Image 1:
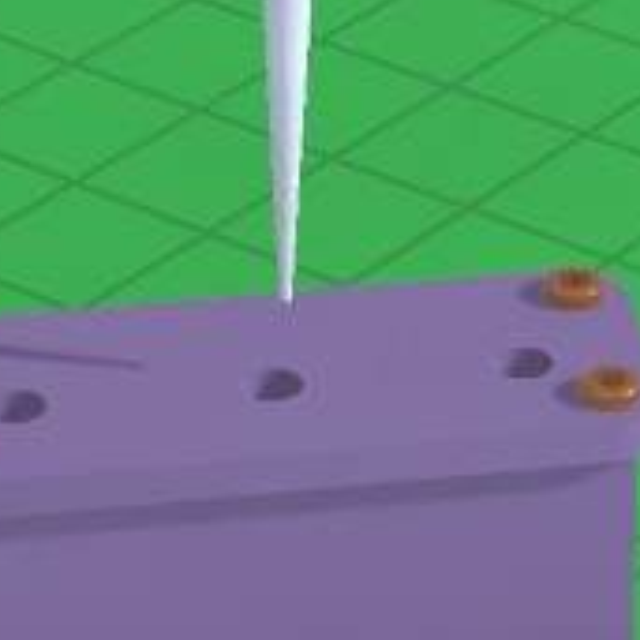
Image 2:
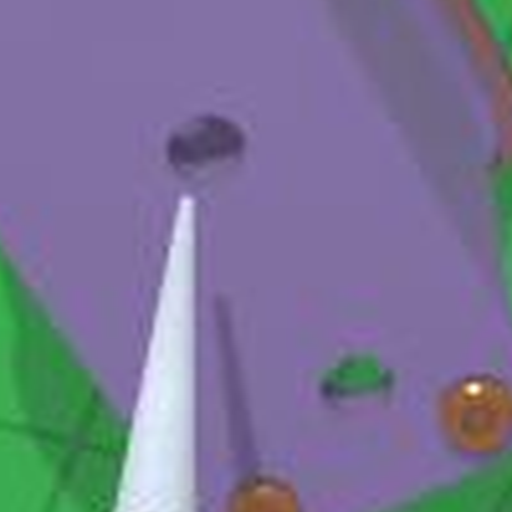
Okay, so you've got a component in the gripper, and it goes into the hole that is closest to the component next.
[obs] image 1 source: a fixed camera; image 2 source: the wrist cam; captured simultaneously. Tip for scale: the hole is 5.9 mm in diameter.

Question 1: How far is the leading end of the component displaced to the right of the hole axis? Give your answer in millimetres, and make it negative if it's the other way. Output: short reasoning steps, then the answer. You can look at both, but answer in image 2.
Tip at (187, 203), hole at (206, 151)
Gap along the axis ≈ 8.8 mm
Pushed straight in, it lands at (185, 141)
Its miss has a component of 20.6 px to the left
Scale that way ≈ 13.48 px/mm
Offset = 20.6 / 13.48 = 1.5 mm
Final answer: -1.5

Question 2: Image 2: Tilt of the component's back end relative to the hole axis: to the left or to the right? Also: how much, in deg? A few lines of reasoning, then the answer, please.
Tip at (187, 203)
30 mm back along its center line: (162, 443)
If it were straight, that would be at (192, 444)
The difference has a component of 30.0 px to the left
At about 15.47 px/mm, that's 30.0 / 15.47 = 1.9 mm
Its back end leans asin(1.9 / 30) = 4° that way, so its tip points to the right
Final answer: Left, 4°

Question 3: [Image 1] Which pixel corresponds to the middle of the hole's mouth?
(272, 384)

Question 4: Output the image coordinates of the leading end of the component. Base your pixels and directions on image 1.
(285, 299)

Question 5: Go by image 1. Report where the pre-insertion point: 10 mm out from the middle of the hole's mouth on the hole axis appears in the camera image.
(269, 294)

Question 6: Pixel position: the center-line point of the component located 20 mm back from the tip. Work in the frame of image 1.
(286, 107)

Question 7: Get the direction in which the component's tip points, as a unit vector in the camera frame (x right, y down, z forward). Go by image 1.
[-0.07, 0.88, 0.46]

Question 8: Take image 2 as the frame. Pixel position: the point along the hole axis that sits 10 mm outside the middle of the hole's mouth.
(208, 222)

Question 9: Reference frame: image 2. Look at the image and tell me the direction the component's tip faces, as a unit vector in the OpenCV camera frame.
[0.09, -0.69, 0.71]

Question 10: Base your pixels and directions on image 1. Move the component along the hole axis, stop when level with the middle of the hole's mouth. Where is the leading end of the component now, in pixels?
(287, 378)

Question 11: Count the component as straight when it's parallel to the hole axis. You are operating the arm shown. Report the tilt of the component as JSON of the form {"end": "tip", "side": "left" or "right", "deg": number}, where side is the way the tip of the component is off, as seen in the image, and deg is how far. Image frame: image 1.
{"end": "tip", "side": "left", "deg": 2}

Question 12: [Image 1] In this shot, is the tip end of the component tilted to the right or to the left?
It's tilted to the left.
